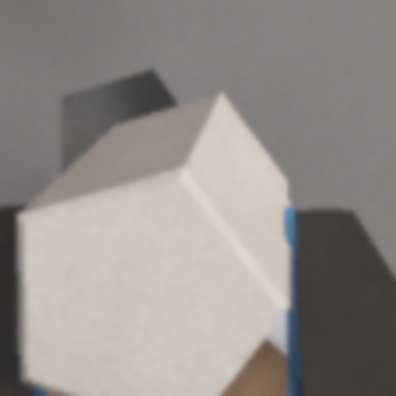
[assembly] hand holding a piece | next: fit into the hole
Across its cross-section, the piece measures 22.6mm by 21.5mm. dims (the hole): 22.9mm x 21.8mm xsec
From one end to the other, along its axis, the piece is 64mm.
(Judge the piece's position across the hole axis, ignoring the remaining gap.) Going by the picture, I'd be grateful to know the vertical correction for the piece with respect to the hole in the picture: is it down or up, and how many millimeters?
Up, 2.1 mm
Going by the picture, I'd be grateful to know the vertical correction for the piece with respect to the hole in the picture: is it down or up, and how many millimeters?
Up, 2.1 mm
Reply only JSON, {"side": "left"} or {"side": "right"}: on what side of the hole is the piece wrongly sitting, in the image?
{"side": "right"}
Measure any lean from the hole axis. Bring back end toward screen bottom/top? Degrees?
Toward screen top, 3°
